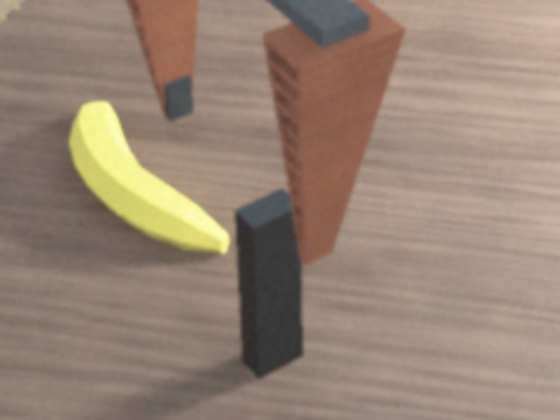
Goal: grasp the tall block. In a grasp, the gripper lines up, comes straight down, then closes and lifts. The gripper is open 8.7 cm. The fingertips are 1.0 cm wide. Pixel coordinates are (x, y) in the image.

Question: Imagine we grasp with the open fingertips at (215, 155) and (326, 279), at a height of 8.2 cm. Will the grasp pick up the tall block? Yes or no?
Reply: Yes
